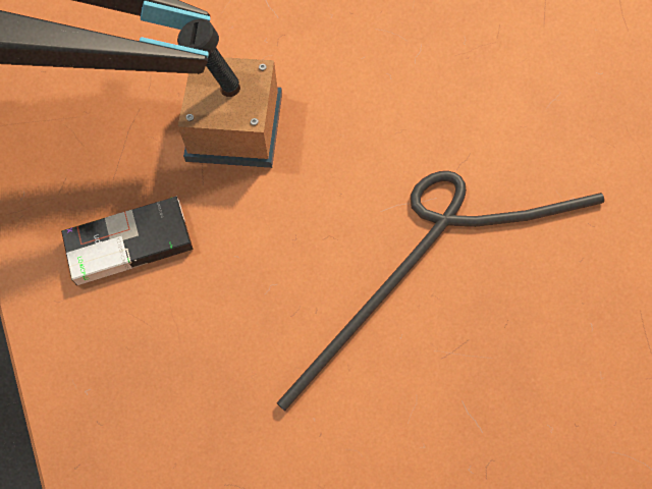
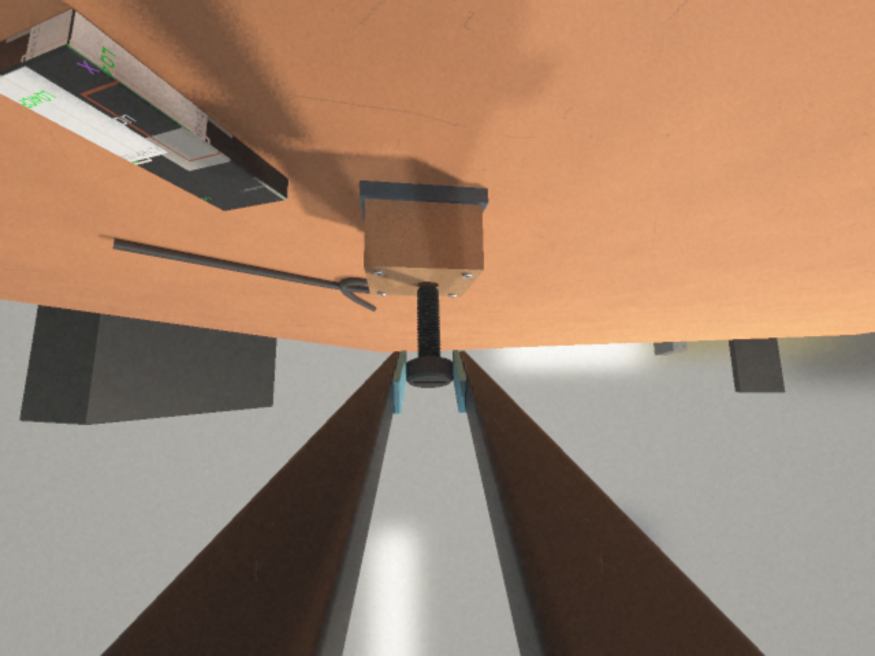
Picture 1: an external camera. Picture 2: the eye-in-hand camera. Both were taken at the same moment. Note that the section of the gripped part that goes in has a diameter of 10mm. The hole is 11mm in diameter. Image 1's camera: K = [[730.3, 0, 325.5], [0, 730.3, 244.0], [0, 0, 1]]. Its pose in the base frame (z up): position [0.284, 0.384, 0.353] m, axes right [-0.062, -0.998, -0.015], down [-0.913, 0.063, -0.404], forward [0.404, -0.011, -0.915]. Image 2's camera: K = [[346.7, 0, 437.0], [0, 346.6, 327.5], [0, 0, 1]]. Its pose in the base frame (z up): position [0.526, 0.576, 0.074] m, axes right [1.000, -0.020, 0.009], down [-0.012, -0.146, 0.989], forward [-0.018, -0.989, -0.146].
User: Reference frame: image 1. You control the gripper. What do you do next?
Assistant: Swing the gripped part's rear end 16° to the right and 5° nearer to the camera, pivoting on its leading end. Move the gripped part 0.9 mm to the left. Then slide it straight in.
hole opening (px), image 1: (230, 88)
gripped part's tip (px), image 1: (231, 84)
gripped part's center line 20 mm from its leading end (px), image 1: (214, 61)
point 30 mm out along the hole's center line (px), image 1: (221, 51)
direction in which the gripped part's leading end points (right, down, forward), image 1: [0.30, 0.39, 0.87]
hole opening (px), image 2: (426, 285)
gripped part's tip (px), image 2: (427, 290)
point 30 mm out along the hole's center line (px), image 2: (427, 352)
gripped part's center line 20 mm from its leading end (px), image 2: (428, 331)
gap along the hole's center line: 2.3 mm
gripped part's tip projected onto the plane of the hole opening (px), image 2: (427, 285)
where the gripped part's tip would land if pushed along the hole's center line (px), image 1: (231, 87)
